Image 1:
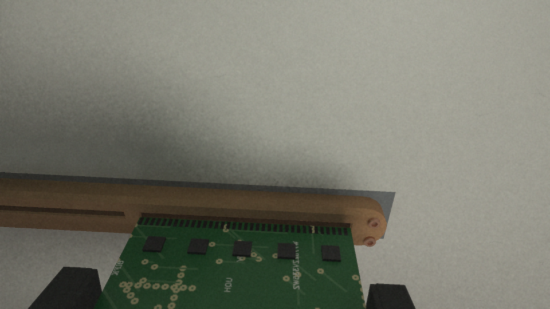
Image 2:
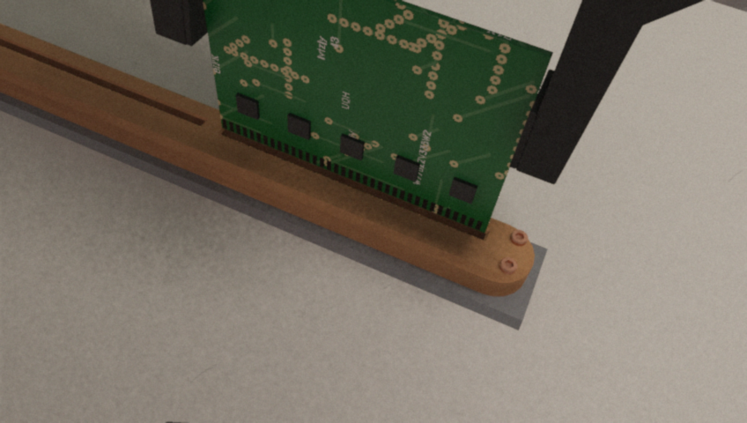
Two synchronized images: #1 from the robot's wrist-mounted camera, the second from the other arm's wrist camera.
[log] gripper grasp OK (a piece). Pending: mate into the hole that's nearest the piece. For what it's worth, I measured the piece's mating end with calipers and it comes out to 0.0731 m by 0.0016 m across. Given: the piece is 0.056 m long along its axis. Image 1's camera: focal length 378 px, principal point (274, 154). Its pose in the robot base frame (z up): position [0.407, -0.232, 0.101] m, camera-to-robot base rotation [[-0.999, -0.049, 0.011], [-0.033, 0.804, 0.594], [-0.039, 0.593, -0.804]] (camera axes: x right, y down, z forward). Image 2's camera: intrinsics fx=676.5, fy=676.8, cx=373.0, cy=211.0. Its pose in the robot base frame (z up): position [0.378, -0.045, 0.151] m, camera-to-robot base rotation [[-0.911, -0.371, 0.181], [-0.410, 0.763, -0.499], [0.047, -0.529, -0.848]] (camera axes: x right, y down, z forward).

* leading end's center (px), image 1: (244, 223)

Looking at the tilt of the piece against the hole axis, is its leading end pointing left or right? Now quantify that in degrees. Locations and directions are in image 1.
0°
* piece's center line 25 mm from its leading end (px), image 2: (355, 106)
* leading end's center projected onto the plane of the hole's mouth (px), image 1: (245, 220)
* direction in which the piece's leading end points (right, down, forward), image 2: [-0.08, 0.58, 0.81]
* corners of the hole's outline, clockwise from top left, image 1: (143, 213), (348, 224), (347, 228), (144, 218)
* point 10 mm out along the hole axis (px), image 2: (350, 155)
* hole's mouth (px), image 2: (348, 180)
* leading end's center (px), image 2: (349, 176)
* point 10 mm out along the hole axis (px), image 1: (242, 242)
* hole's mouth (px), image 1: (245, 221)
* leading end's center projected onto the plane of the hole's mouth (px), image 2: (349, 180)
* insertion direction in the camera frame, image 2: [-0.08, 0.58, 0.81]

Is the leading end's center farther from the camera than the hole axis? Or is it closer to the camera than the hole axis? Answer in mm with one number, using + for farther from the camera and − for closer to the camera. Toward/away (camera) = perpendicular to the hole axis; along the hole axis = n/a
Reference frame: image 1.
-0.2
